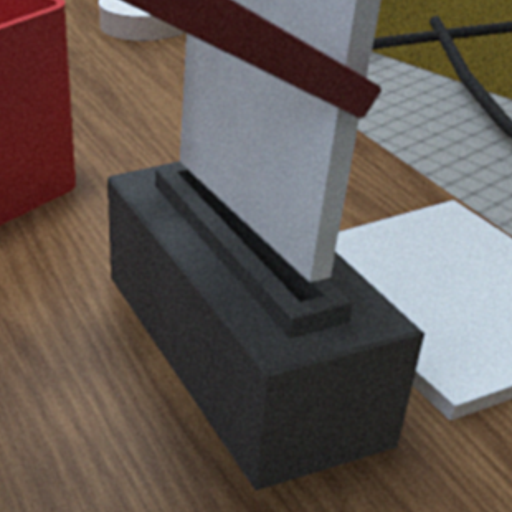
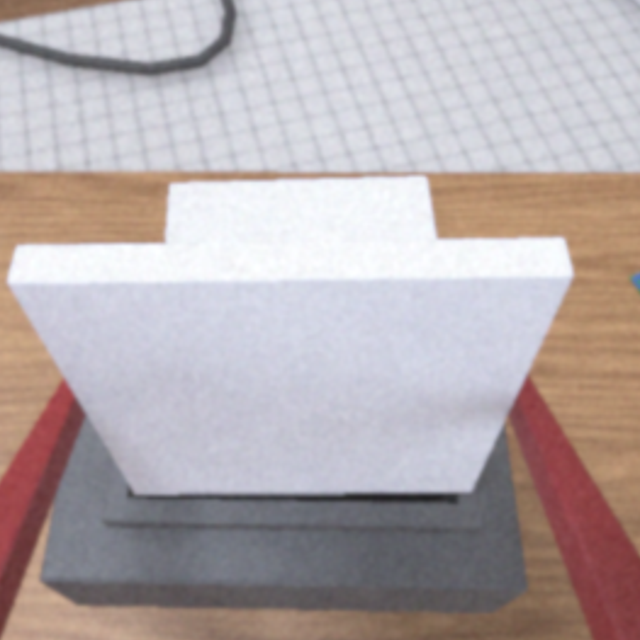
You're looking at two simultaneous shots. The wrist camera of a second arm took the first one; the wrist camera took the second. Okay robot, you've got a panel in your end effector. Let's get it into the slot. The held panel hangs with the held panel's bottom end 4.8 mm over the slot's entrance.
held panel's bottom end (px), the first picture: [246, 213]
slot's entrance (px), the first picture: [242, 227]
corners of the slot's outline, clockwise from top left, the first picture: [176, 171], [197, 167], [325, 295], [299, 302]
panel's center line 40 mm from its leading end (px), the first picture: [265, 43]
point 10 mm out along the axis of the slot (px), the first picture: [245, 190]
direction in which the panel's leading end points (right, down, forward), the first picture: [0.02, 0.79, 0.61]
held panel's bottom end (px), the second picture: [302, 479]
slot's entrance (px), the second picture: [292, 485]
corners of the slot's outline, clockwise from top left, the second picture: [130, 466], [455, 471], [459, 503], [126, 498]
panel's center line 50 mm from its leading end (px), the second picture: [295, 370]
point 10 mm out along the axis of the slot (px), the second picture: [292, 471]
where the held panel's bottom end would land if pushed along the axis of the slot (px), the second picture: [302, 486]
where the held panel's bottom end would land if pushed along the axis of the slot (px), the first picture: [245, 231]

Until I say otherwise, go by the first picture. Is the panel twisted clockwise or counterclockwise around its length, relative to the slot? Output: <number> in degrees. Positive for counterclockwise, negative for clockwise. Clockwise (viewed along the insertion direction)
1

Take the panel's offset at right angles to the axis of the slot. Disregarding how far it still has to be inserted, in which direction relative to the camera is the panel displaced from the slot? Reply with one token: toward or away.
toward

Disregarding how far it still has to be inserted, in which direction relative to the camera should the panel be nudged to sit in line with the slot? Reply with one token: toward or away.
away

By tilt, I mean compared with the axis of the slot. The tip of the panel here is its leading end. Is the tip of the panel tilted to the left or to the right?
The tip is tilted to the left.

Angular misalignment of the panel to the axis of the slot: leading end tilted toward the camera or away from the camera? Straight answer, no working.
toward

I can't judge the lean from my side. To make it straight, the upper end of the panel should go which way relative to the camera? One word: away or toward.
toward

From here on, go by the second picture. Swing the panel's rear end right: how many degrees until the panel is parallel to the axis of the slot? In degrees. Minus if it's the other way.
1
